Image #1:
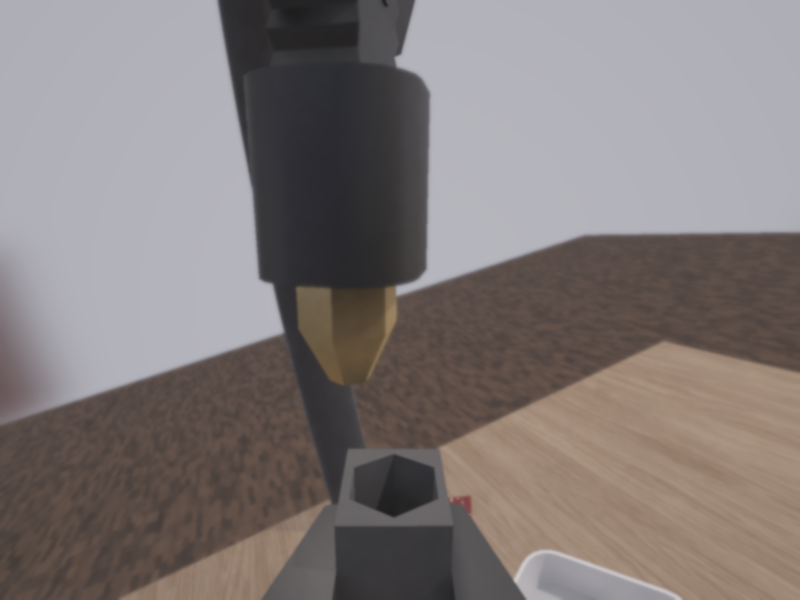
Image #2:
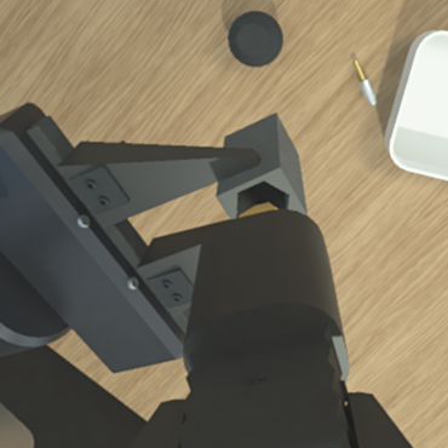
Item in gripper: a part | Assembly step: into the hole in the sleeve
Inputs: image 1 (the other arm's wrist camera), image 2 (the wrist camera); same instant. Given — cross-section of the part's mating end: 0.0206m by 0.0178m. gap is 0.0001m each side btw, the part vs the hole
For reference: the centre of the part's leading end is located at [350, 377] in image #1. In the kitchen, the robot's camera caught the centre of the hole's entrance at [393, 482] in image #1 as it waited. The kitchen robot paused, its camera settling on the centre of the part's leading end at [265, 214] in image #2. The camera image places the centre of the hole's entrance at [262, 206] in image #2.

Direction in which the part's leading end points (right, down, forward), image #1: [0.00, 0.97, 0.24]
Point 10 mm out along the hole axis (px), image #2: [262, 222]
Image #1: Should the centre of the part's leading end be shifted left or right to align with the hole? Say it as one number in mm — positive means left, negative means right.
-9.0
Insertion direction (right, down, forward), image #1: [0.00, 0.97, 0.24]
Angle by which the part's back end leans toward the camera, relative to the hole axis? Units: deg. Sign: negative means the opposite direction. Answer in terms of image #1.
0.0
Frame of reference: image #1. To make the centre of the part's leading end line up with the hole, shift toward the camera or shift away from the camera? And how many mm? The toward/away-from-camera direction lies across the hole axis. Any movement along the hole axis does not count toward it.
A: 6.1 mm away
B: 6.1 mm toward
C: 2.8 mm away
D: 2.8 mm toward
B
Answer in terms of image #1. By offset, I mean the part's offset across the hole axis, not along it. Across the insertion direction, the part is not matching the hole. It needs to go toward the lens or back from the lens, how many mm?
Toward the lens, 6.1 mm.
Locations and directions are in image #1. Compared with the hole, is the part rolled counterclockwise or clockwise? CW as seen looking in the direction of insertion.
Clockwise
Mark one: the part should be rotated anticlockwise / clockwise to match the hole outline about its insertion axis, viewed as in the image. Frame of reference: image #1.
anticlockwise
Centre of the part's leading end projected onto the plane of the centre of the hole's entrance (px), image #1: [352, 466]
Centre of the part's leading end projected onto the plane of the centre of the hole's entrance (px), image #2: [264, 179]
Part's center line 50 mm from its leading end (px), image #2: [267, 339]
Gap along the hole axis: 21.7 mm
